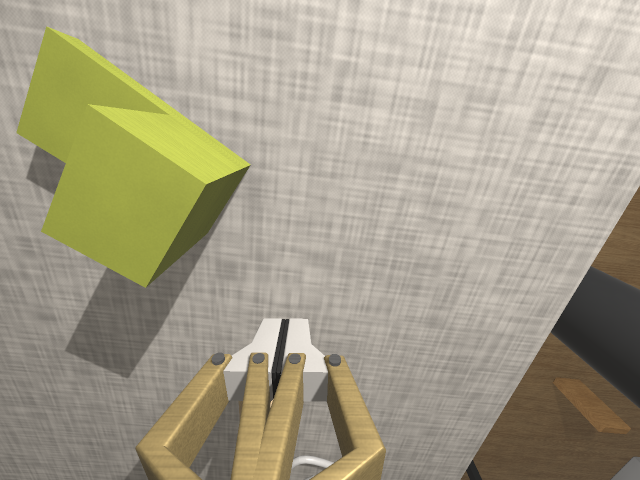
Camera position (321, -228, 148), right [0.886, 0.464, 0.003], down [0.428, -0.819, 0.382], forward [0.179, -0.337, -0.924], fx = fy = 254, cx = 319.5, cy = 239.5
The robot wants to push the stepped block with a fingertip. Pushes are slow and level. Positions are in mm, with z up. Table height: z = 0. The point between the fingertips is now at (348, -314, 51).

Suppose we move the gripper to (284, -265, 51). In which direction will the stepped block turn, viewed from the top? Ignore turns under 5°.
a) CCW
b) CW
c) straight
a
